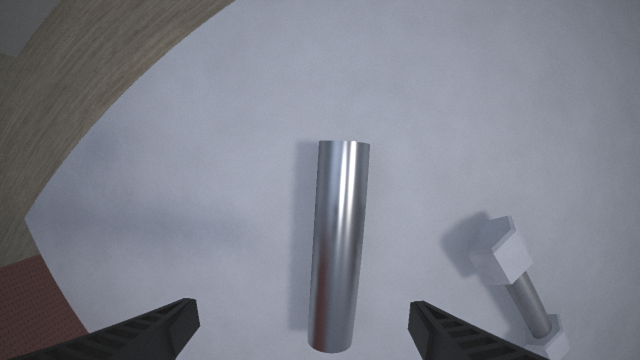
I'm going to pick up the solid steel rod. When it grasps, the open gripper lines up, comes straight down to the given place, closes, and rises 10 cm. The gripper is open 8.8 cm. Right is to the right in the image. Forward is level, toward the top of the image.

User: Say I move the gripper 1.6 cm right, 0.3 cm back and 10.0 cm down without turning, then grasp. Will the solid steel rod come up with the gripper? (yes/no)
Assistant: no

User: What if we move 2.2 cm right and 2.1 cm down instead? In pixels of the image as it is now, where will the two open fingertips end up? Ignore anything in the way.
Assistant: (257, 297) and (440, 292)

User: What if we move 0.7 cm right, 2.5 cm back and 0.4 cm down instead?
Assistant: (223, 356) and (414, 356)
